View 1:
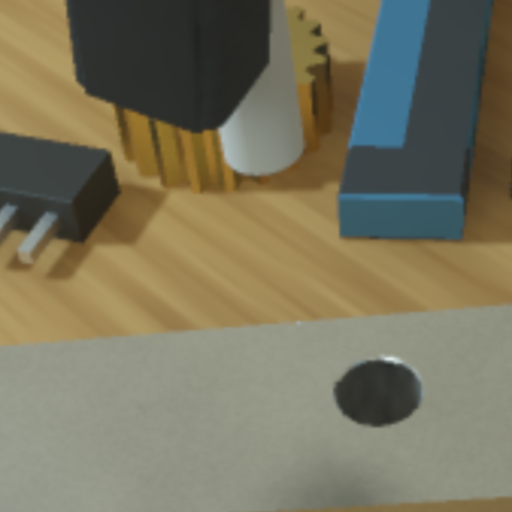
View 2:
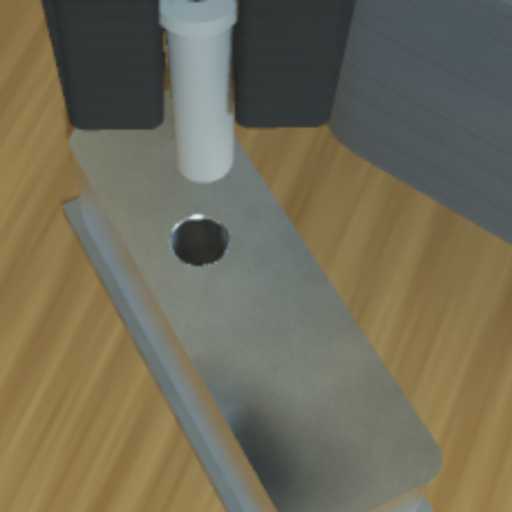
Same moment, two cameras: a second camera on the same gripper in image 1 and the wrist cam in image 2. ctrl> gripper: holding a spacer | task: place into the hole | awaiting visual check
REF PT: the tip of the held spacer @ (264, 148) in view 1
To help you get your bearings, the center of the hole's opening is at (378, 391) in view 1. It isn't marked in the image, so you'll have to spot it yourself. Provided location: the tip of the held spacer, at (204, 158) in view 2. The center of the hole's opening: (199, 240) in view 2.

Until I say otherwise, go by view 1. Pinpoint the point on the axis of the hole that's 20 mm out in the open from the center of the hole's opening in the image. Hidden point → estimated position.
(372, 271)
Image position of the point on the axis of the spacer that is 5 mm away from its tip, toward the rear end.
(257, 106)
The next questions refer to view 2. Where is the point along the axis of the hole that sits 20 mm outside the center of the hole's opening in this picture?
(198, 165)
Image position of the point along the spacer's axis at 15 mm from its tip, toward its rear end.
(201, 81)
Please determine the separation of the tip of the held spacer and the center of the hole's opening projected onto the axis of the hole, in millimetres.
34.4
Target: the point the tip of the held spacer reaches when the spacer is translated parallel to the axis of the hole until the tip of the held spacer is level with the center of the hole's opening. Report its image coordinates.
(204, 292)
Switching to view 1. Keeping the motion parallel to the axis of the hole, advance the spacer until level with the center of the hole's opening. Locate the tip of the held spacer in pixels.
(293, 370)
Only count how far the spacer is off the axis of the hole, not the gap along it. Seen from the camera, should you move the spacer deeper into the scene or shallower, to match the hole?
Shallower
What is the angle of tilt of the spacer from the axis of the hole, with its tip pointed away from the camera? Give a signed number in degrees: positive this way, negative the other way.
-3
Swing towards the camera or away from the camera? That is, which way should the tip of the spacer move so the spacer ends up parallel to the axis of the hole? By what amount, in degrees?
3 degrees away
